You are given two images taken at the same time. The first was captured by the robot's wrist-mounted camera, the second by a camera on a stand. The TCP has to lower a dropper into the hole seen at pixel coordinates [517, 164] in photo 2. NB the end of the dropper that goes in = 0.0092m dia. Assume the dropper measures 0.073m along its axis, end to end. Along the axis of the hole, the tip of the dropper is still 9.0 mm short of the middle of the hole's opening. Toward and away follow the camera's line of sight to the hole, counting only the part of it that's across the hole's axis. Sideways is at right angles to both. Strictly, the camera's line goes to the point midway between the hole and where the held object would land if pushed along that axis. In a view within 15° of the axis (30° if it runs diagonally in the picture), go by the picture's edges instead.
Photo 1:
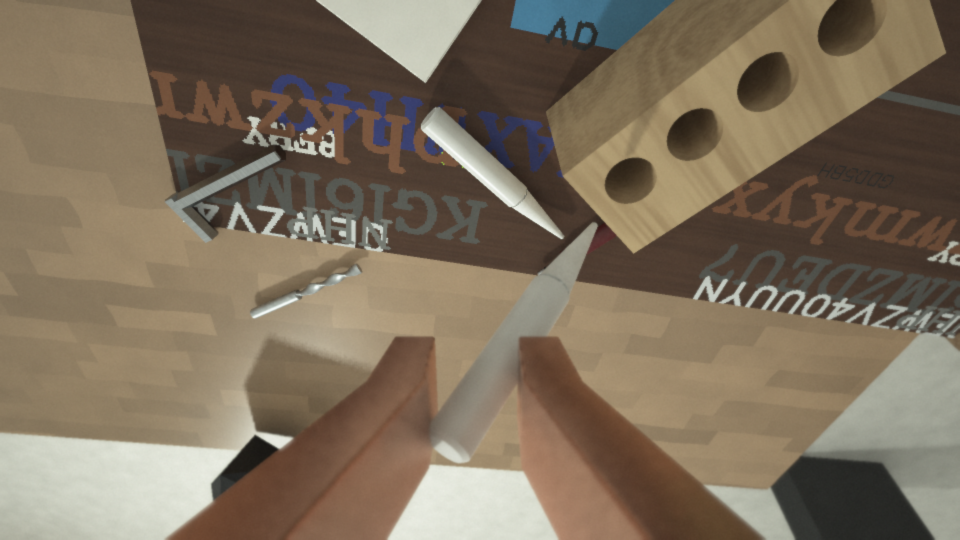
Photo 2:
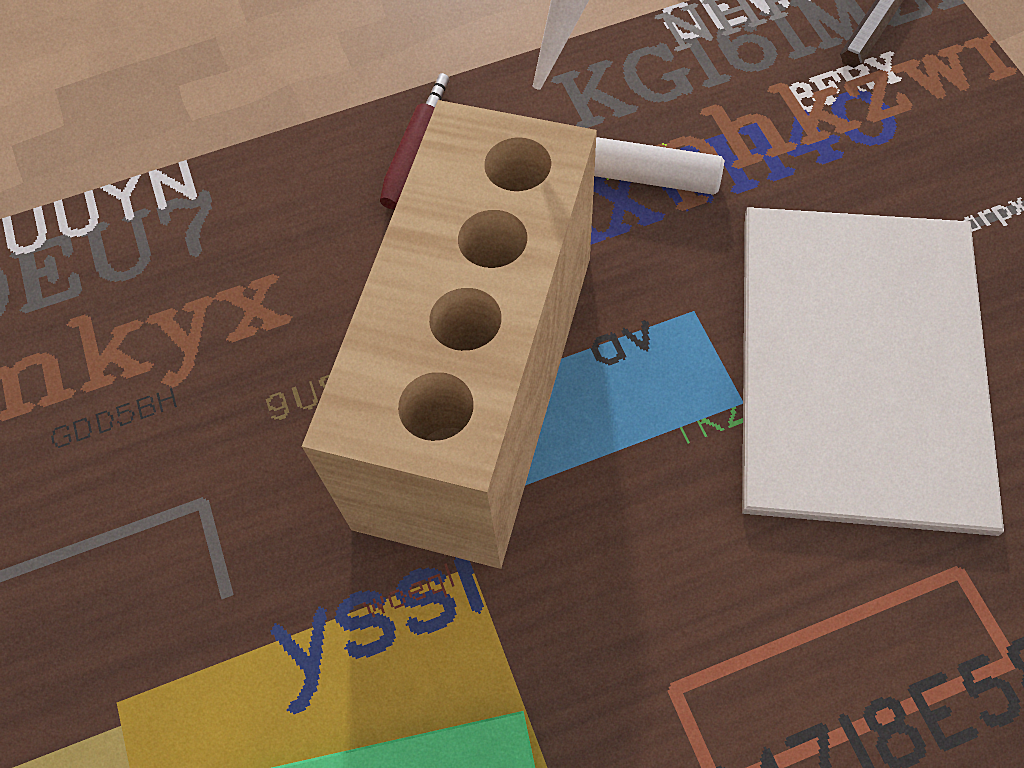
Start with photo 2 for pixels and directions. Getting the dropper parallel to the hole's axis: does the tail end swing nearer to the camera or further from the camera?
Nearer
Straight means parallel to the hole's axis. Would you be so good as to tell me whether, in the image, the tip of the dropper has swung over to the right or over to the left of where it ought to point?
It has swung 22° over to the left.
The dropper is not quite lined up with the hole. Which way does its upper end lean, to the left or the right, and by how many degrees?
To the right, 22°
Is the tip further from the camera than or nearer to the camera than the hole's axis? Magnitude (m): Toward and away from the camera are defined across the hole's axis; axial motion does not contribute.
0.0129 m further
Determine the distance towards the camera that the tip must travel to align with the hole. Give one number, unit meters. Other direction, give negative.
0.0129
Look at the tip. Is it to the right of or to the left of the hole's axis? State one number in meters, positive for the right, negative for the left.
0.0047
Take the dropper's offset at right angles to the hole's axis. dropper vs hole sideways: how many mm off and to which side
4.7 mm, right
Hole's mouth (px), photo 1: [630, 181]
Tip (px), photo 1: [594, 225]
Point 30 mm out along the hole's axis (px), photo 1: [660, 241]
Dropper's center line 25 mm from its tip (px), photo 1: [555, 283]
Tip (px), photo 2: [536, 87]
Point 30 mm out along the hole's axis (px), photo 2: [512, 62]
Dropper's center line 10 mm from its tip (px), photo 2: [553, 43]
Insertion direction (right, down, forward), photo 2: [0.04, 0.43, 0.90]
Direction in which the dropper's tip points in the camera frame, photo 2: [-0.33, 0.73, 0.60]
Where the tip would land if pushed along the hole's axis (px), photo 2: [537, 116]
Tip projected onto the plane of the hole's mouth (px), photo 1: [589, 208]
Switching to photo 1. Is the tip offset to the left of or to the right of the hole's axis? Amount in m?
0.0134 m left
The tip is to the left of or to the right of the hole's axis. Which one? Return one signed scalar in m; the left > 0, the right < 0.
0.0134
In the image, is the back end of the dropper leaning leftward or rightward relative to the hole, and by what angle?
Leftward, 32°
